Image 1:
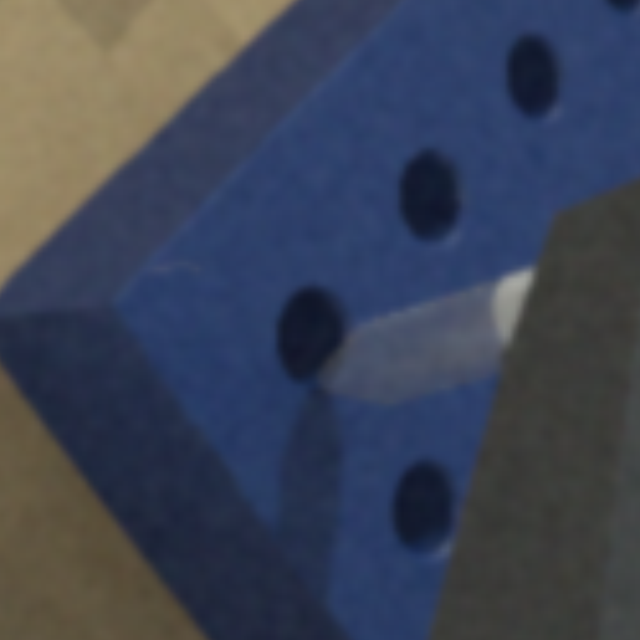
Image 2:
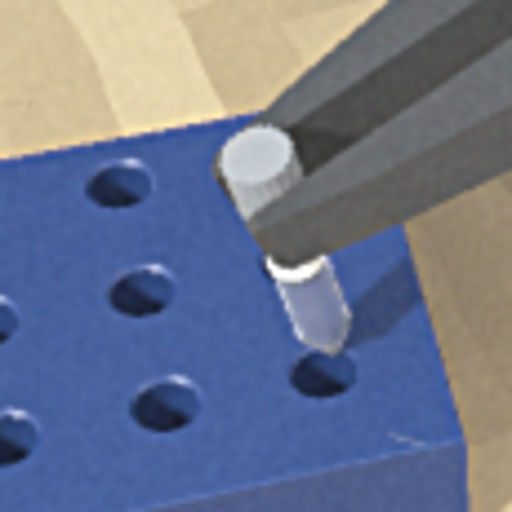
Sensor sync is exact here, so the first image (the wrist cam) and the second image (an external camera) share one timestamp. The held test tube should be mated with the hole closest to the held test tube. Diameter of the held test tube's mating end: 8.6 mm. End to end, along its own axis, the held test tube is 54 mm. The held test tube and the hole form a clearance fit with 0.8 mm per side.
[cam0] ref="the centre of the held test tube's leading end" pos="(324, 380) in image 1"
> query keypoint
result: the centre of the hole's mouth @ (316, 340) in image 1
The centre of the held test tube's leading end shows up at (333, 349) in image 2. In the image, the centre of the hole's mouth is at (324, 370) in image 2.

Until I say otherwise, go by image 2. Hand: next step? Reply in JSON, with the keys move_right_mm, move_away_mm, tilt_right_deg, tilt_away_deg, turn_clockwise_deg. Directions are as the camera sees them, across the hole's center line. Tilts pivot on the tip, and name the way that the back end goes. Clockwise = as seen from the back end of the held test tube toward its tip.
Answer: {"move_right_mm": -1.7, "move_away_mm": -3.9, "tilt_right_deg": 10, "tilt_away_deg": 6, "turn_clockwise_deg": 0}

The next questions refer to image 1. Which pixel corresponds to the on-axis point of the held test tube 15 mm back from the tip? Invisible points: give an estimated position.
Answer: (432, 347)

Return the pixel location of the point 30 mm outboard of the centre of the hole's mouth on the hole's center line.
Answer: (533, 323)

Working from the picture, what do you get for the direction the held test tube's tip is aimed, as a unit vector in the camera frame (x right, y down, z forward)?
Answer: [-0.84, 0.25, 0.49]

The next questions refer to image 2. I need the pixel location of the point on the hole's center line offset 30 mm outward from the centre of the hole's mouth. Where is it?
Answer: (313, 244)

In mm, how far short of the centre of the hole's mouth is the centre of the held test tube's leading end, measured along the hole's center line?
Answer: 0.4 mm

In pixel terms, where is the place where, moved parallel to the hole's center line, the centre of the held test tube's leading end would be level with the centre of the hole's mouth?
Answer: (334, 351)

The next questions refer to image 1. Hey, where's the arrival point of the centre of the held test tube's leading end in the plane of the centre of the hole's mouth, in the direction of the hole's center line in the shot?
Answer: (322, 380)
